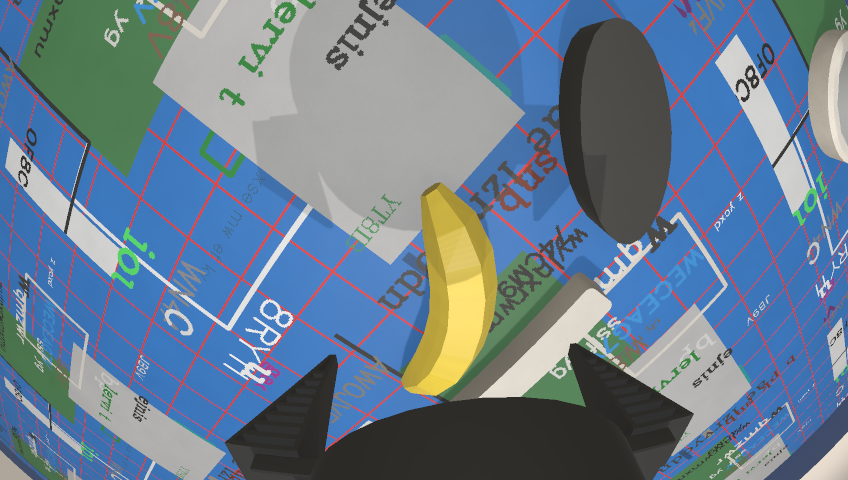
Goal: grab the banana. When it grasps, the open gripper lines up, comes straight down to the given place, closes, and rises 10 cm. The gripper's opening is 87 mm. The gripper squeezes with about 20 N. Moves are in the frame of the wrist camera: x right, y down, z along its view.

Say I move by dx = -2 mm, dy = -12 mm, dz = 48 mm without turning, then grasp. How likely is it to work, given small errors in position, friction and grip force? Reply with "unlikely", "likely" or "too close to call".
likely
